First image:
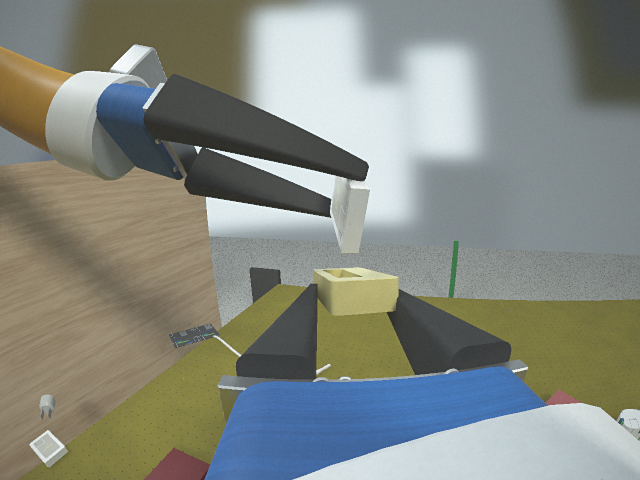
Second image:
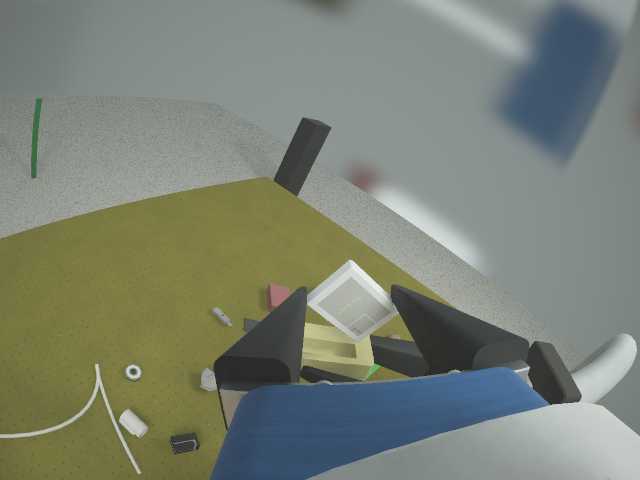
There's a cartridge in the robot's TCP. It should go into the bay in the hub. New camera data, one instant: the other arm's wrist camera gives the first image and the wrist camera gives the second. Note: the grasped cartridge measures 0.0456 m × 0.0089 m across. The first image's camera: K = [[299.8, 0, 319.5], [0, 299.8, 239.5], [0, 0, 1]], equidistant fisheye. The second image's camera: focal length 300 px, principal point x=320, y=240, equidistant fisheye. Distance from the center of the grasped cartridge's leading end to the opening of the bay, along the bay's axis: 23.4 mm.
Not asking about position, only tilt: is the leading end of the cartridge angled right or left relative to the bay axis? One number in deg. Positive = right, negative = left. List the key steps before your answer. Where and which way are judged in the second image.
Leading end at x=332, y=321
30 mm back along its center line: x=368, y=292
If it were straight, that would be at x=344, y=283
The difference has a component of 26.5 px right
At about 1.72 px/mm, that's 26.5 / 1.72 = 15.4 mm
Its tail end leans asin(15.4 / 30) = 31° that way, so its leading end points left
Answer: -31
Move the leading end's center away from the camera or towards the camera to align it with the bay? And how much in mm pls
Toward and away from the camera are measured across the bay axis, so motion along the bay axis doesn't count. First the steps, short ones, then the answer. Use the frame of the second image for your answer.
The second image: leading end at x=332, y=321, bay at x=320, y=346
The first image: leading end at x=342, y=232, bay at x=340, y=272
Let g be the gap along the axis, d the offset away from the second image's camera, and s the offset to the right in the second image
s ≈ 2.1 mm
In the second image it looks 17.6 mm out along the axis: 0.69 g + 0.72 d - 0.01 s = 17.6
In the first image it looks 23.1 mm out along the axis: 1.0 g - 0.09 s = 23.1
Solving: g = 23.3 mm, d = 2.2 mm
Answer: 2.2 mm towards
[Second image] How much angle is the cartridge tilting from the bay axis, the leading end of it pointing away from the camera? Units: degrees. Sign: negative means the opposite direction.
-11
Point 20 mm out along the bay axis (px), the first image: x=339, y=238
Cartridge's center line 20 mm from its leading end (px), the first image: x=347, y=199
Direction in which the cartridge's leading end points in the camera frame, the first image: [-0.10, 0.85, 0.52]
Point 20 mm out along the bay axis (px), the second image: x=327, y=325
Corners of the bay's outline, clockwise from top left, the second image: x=283, y=333, x=354, y=344, x=356, y=358, x=282, y=348
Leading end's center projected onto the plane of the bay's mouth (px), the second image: x=323, y=345
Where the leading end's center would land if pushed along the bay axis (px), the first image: x=343, y=273
